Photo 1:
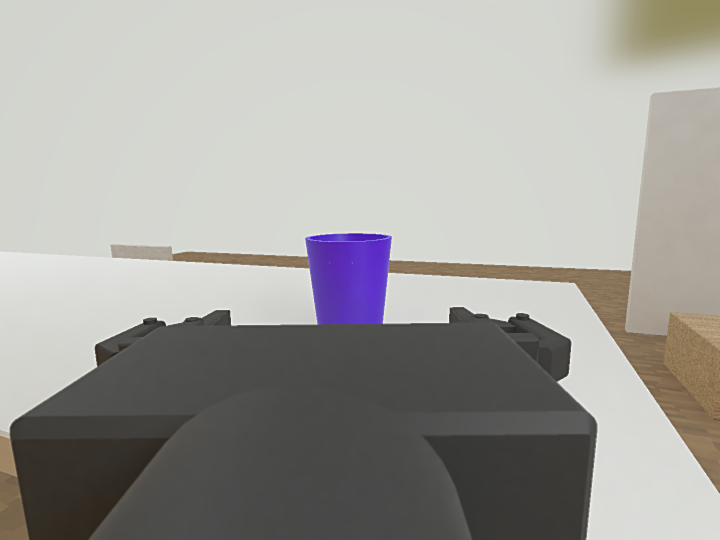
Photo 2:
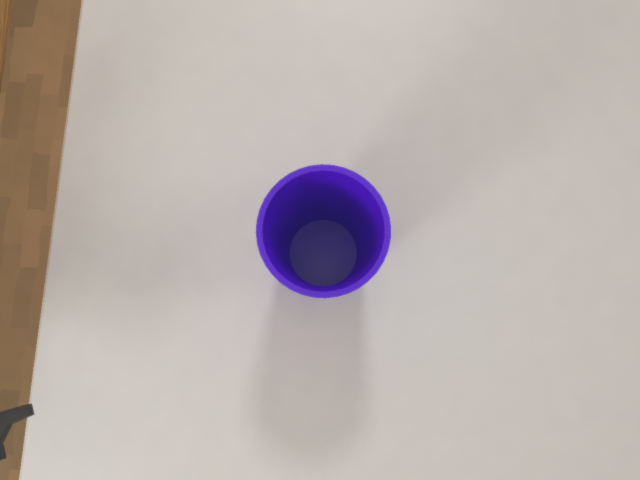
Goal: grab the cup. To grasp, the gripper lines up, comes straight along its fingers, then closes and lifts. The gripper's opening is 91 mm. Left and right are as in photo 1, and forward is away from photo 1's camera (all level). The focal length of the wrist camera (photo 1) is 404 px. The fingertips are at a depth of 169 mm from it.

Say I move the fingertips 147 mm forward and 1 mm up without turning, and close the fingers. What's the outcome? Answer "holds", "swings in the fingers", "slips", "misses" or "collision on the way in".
slips
